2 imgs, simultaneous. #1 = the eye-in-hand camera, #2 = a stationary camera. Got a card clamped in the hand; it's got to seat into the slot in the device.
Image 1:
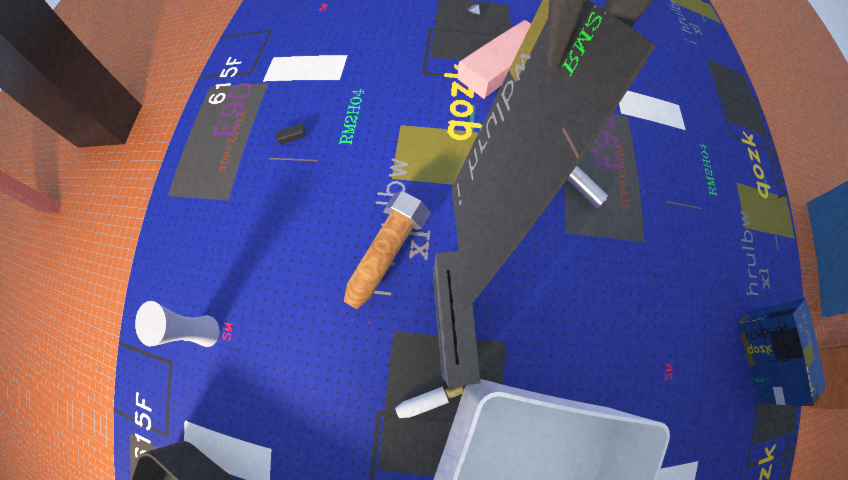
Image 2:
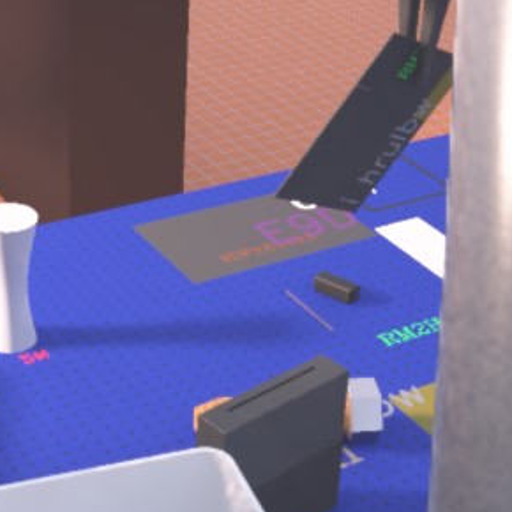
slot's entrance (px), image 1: (453, 316)
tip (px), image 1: (458, 241)
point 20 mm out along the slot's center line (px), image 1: (455, 313)
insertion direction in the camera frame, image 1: [0.01, 0.28, 0.96]
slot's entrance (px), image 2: (273, 388)
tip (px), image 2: (315, 205)
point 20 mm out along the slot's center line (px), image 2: (275, 350)
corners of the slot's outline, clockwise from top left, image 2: (228, 409), (313, 366), (315, 368), (230, 410)
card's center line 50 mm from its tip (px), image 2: (382, 115)
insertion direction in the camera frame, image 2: [-0.07, 0.86, 0.50]
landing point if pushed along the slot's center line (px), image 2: (300, 370)
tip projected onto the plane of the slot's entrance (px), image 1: (445, 282)
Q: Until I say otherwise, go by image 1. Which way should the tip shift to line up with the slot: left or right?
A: right
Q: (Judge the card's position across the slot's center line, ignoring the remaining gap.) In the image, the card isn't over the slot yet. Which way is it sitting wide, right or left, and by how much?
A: Left, 3.8 mm
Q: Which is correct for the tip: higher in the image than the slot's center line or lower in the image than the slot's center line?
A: higher
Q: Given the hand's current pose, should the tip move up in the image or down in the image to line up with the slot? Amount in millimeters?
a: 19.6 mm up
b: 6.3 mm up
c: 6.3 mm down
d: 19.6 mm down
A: d
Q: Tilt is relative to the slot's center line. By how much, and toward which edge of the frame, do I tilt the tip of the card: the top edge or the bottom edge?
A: 23° toward the top edge
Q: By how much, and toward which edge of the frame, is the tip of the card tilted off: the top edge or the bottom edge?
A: 23° toward the bottom edge
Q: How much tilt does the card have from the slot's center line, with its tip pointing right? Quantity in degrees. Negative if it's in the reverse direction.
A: -18
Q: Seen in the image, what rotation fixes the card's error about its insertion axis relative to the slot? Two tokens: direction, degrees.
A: anticlockwise 7
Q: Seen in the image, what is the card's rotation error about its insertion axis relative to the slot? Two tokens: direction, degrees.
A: clockwise 7
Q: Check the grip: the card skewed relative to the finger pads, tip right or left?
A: left
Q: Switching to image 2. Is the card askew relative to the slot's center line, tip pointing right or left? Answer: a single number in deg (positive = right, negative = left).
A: -30
